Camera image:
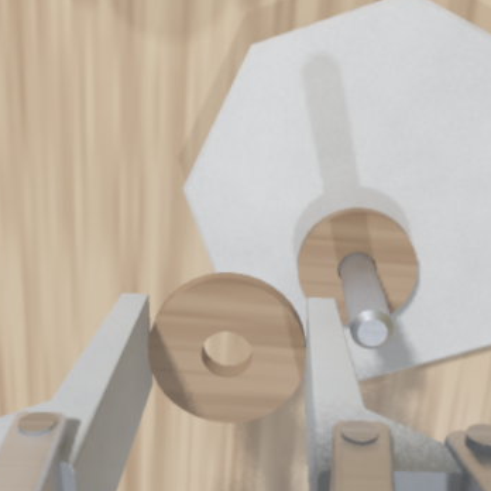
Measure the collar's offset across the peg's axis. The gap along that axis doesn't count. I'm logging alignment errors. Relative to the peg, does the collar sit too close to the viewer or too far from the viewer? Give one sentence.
It sits too close to the viewer.
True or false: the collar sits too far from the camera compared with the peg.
False
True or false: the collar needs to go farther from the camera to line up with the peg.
True
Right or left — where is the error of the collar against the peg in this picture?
Left
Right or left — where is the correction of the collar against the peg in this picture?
Right
